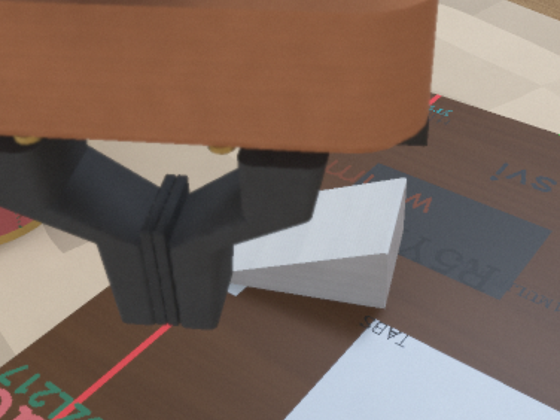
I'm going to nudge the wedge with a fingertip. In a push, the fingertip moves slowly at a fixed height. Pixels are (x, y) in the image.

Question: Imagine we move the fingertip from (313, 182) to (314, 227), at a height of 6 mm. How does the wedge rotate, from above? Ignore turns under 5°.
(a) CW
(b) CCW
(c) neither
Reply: b
